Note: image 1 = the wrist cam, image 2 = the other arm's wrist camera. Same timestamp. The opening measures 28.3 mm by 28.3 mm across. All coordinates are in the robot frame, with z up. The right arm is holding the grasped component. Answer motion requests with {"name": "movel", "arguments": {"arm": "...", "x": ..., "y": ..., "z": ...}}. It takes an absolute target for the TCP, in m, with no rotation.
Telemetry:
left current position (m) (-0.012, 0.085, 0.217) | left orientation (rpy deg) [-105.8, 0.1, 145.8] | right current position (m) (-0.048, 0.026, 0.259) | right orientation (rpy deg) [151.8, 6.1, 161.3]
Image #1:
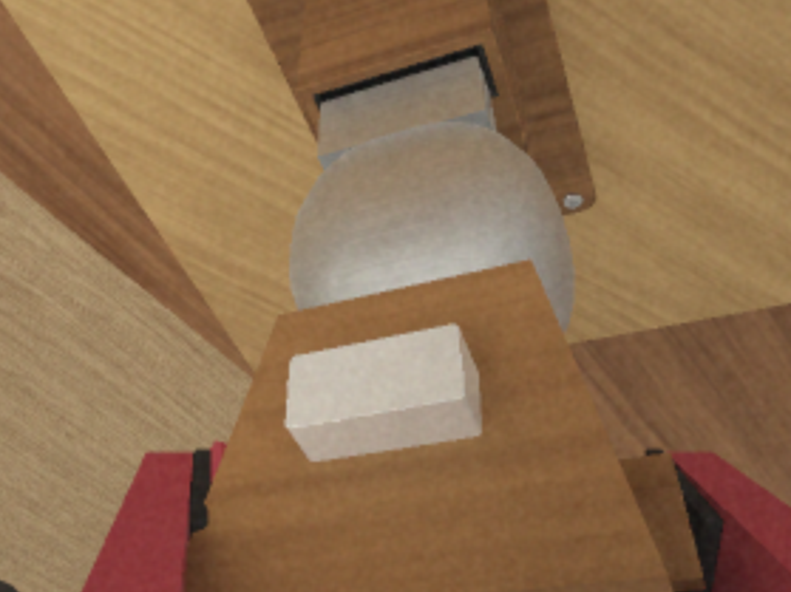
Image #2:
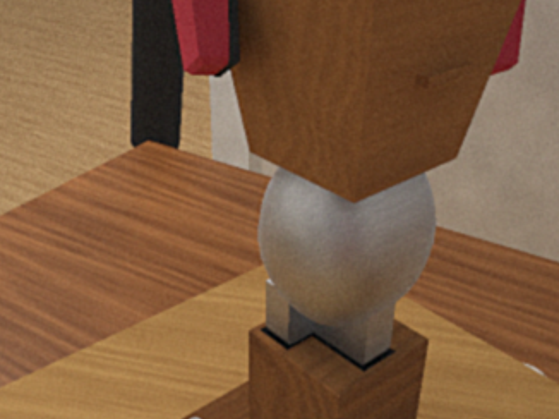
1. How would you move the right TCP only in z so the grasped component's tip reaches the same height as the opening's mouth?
{"name": "movel", "arguments": {"arm": "right", "x": -0.048, "y": 0.026, "z": 0.259}}

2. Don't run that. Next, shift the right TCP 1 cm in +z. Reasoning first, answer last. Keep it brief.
Now at (-0.048, 0.026, 0.259)
Move by (0.000, 0.000, 0.010)
x: -0.048 + 0.000 = -0.048
y: 0.026 + 0.000 = 0.026
z: 0.259 + 0.010 = 0.269
Answer: {"name": "movel", "arguments": {"arm": "right", "x": -0.048, "y": 0.026, "z": 0.269}}
